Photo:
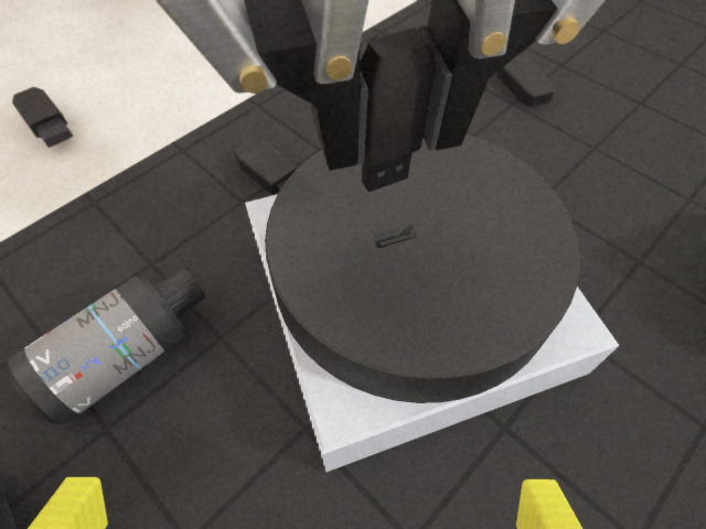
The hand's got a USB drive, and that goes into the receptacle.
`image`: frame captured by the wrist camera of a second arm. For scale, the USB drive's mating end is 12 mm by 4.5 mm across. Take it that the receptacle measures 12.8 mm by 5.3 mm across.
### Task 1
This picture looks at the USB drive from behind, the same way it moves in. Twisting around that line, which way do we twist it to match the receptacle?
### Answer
Clockwise.
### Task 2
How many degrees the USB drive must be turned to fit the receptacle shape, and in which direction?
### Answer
6° clockwise
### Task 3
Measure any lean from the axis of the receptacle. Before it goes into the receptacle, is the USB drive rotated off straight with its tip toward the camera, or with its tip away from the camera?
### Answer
It's rotated with its tip away from the camera.
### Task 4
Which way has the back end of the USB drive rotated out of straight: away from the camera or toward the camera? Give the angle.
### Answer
Toward the camera, 2°
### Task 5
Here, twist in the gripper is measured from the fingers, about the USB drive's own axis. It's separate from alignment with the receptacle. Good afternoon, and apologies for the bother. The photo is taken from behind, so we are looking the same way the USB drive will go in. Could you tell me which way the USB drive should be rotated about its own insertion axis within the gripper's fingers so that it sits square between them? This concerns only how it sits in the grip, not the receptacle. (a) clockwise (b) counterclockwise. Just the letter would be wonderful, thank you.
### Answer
a
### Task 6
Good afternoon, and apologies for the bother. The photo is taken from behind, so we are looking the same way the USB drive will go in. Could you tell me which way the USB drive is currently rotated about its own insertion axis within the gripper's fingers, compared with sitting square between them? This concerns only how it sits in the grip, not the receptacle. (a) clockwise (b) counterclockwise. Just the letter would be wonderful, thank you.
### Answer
b
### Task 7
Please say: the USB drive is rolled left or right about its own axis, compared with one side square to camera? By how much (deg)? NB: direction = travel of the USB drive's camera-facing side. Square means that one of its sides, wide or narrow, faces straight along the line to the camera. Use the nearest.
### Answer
Right, 31°
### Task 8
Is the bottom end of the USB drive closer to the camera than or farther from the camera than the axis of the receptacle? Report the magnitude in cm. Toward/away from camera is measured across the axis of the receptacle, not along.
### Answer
Farther, 0.49 cm
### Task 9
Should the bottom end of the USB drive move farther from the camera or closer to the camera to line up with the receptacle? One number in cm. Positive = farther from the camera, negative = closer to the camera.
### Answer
-0.49
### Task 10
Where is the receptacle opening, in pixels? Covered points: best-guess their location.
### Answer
(394, 235)
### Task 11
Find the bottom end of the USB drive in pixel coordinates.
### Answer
(384, 180)
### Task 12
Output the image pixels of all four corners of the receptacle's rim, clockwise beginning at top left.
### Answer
(371, 235), (411, 223), (418, 236), (377, 248)
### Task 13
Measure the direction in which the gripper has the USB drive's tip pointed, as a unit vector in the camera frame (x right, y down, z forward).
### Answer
[-0.01, 0.52, 0.85]
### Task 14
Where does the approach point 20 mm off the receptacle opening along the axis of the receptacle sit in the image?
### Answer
(399, 189)
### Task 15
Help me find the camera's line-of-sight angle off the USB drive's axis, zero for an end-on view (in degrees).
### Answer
41°
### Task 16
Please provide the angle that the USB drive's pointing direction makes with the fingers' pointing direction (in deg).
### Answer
1°
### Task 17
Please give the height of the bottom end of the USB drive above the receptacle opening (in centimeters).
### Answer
1.79 cm
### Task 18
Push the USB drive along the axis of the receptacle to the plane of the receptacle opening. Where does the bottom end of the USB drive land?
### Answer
(381, 221)
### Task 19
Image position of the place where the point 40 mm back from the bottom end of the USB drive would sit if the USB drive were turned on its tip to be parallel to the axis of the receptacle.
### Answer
(394, 41)
